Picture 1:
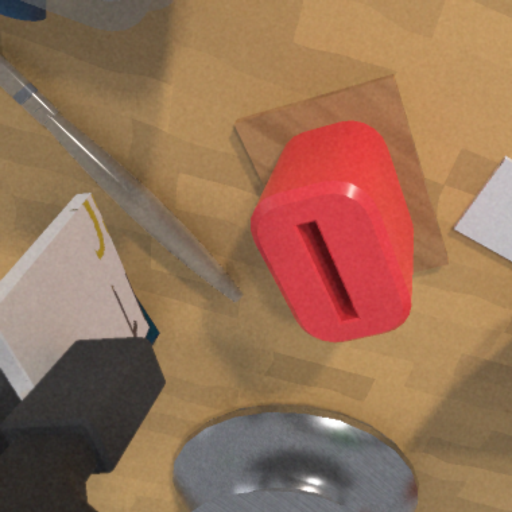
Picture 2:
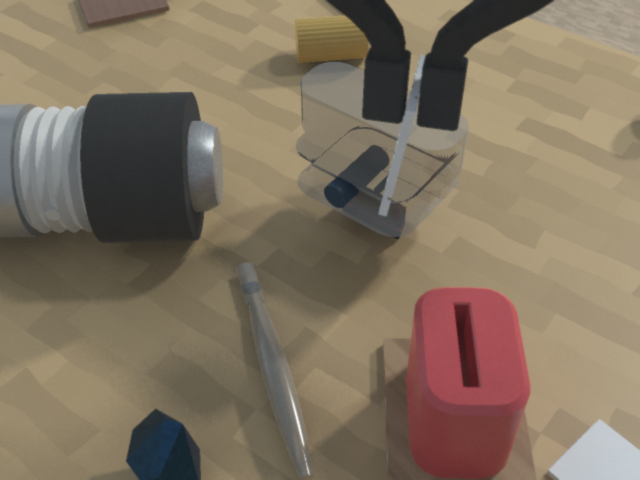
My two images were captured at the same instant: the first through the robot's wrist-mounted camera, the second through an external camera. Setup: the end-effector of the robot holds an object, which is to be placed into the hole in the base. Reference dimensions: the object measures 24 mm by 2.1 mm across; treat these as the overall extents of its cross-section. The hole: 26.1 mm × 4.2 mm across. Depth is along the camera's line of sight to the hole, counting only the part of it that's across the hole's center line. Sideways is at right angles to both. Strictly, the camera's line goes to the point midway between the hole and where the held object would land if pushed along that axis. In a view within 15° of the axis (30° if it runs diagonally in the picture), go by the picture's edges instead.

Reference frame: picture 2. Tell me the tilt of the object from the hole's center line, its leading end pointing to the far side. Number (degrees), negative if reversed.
-3
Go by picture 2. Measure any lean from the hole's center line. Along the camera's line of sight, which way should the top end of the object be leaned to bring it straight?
Toward the camera
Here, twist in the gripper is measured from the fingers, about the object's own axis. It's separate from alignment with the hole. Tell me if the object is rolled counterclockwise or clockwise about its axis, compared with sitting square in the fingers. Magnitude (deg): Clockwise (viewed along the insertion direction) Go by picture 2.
0 degrees
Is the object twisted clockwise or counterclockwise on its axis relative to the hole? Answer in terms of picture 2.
Clockwise
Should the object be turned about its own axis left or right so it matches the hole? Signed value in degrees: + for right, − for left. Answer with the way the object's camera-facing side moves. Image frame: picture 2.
12
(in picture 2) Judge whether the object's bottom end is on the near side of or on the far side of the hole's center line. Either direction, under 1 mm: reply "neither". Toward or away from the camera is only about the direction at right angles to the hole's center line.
Far side
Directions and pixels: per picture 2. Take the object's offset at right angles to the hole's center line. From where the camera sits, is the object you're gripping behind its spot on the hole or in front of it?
Behind
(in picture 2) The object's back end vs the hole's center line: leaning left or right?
Right
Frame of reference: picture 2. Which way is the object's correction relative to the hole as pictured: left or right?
Right
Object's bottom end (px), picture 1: (115, 265)
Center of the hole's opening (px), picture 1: (328, 275)
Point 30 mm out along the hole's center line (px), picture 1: (307, 370)
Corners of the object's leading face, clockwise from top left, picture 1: (76, 193), (91, 192), (149, 326), (136, 328)
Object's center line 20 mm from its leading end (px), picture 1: (71, 341)
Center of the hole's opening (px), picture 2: (466, 343)
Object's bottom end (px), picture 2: (389, 185)
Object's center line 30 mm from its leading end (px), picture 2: (416, 89)
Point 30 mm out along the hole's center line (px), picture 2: (482, 267)
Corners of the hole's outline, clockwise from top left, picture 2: (453, 303), (469, 303), (480, 386), (463, 386)
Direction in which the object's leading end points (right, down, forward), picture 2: [-0.14, 0.69, 0.71]
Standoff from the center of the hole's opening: 29.4 mm
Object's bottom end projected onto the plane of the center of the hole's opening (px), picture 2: (384, 260)
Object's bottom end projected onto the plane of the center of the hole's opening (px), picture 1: (178, 182)
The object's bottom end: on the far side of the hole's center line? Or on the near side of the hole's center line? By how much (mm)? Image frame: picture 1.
Near side, 5.6 mm
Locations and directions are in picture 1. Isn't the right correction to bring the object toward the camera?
No
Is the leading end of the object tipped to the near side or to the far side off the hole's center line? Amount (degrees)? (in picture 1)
Far side, 7 degrees
